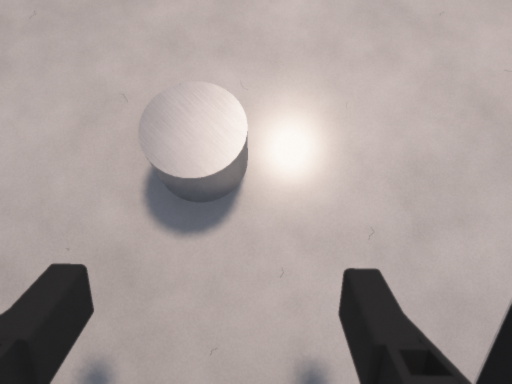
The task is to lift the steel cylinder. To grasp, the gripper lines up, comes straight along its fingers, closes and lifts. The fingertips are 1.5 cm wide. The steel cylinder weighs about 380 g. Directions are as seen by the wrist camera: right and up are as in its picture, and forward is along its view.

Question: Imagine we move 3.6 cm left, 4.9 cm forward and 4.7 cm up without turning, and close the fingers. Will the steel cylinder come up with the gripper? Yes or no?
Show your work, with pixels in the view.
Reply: Open fingertips: [57, 148] and [229, 151]
Their height above the table: 2.2 cm
Way in: a finger hits the steel cylinder at [228, 164].
Answer: No

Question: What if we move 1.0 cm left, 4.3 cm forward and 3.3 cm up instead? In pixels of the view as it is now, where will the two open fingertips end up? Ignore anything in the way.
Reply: [114, 180] and [293, 183]
